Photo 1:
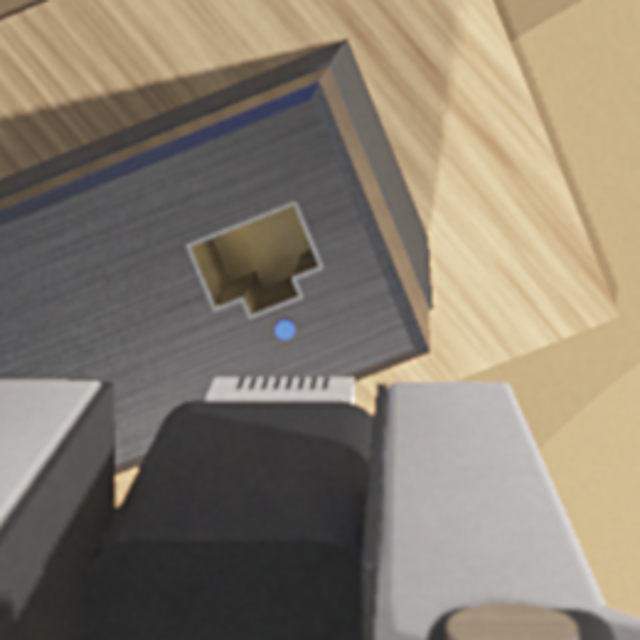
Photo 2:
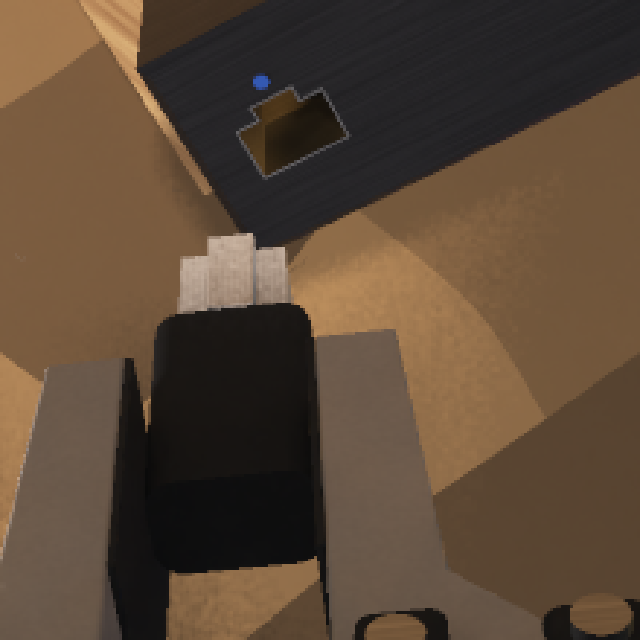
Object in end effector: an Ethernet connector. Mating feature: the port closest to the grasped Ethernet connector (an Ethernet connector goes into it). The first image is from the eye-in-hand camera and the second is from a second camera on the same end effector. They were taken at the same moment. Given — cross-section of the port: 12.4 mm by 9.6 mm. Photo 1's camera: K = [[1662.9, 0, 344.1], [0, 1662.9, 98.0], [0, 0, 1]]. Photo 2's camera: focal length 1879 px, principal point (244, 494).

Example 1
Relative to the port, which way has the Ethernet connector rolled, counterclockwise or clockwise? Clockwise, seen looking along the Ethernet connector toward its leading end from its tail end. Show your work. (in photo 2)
Across its leading end, its midline runs from (186, 282) to (288, 271)
Matched to the port, that would run from (192, 298) to (282, 254)
So it's rolled about 22° clockwise
So: Clockwise
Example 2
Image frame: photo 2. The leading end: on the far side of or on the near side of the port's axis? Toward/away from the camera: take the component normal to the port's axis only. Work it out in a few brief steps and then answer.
Leading end at (237, 276), port at (292, 134)
Gap along the axis ≈ 43.5 mm
Pushed straight in, it lands at (238, 103)
Its miss has a component of 32.0 px to the near side
Scale that way ≈ 6.95 px/mm
Offset = 32.0 / 6.95 = 4.6 mm
So: Near side
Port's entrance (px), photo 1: (254, 256)
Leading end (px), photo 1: (285, 416)
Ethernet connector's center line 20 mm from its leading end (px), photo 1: (264, 494)
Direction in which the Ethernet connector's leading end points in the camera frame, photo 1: [0.04, -0.09, 1.00]
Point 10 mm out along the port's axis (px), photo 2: (294, 170)
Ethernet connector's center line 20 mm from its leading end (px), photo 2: (236, 376)
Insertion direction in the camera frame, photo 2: [0.00, -0.61, 0.79]
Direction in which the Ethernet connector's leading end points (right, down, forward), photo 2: [0.00, -0.61, 0.79]
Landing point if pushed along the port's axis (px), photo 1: (315, 304)
